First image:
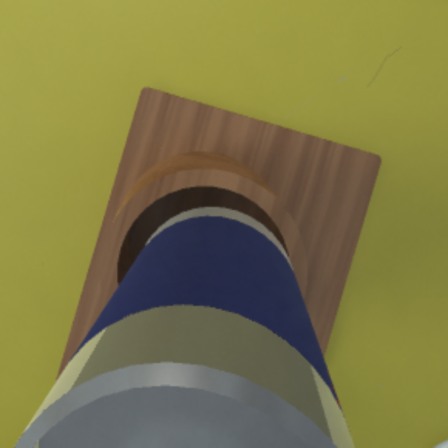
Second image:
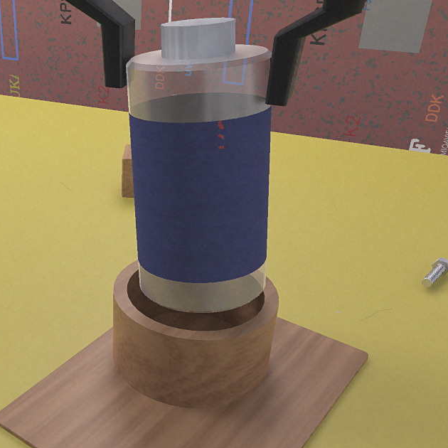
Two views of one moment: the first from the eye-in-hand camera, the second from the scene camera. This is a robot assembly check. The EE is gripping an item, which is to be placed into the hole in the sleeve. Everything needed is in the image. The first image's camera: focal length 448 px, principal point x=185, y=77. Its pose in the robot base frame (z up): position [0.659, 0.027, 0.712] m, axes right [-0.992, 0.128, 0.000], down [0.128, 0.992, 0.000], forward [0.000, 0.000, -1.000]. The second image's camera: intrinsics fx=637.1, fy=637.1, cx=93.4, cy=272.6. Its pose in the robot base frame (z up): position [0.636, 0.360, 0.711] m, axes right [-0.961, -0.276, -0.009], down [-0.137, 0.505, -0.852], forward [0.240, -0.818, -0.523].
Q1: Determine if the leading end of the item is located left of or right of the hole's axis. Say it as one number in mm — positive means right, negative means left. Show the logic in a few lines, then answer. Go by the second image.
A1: Leading end at x=201, y=284, hole at x=194, y=290
Gap along the axis ≈ 5.7 mm
Pushed straight in, it lands at x=200, y=294
Its miss has a component of 6.2 px right
Scale that way ≈ 2.12 px/mm
Offset = 6.2 / 2.12 = 2.9 mm
Answer: 2.9
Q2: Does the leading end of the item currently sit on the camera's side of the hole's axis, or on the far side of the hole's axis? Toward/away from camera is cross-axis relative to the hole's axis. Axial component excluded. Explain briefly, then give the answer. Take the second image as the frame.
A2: The second image: leading end at x=201, y=284, hole at x=194, y=290
The first image: leading end at x=214, y=286, hole at x=203, y=272
Let g be the gap along the axis, d the offset away from the second image's camera, and s the offset to the right in the second image
s ≈ 2.9 mm
In the second image it looks 2.9 mm out along the axis: 0.84 g + 0.54 d = 2.9
In the first image it looks 5.0 mm out along the axis: 0.4 g - 0.91 d - 0.12 s = 5.0
Solving: g = 5.6 mm, d = -3.4 mm
Answer: camera's side
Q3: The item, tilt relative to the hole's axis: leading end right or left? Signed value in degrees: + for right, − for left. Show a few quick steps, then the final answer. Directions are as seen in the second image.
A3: Leading end at x=201, y=284
50 mm back along its center line: x=200, y=182
If it were straight, that would be at x=210, y=186
The difference has a component of 11.2 px left
At about 2.34 px/mm, that's 11.2 / 2.34 = 4.8 mm
Its tail end leans asin(4.8 / 50) = 6° that way, so its leading end points right
Answer: 6
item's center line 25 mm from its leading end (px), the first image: x=210, y=319
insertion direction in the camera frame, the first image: [0.00, 0.00, 1.00]
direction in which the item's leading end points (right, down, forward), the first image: [0.11, 0.06, 0.99]
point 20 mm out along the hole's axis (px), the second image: x=198, y=254
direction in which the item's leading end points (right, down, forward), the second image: [0.09, 0.90, 0.43]
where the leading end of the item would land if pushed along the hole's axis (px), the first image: x=213, y=279
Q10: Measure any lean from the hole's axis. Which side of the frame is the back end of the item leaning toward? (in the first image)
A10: Left
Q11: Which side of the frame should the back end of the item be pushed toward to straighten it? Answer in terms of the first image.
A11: Right
